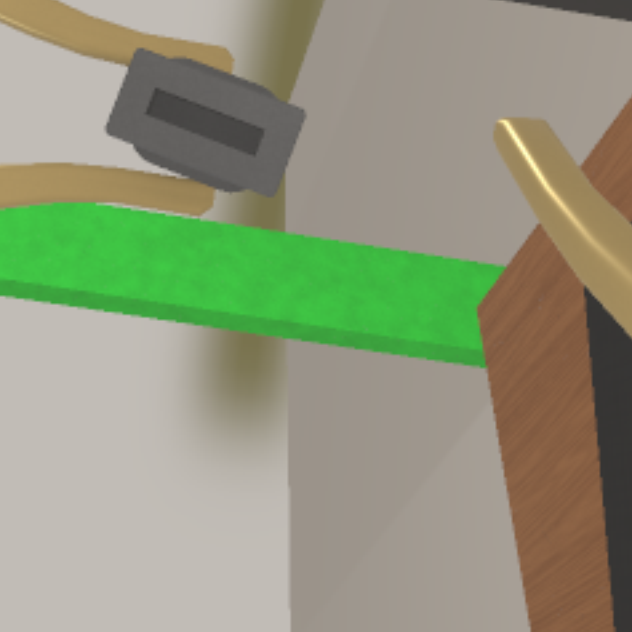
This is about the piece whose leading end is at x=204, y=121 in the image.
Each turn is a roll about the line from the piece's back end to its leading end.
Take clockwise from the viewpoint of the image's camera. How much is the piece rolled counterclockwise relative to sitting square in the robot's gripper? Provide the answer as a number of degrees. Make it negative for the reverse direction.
-13
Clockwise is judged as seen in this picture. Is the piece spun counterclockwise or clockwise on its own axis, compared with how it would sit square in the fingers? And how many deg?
13° clockwise
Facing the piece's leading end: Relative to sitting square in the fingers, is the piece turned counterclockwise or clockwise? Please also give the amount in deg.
13° clockwise
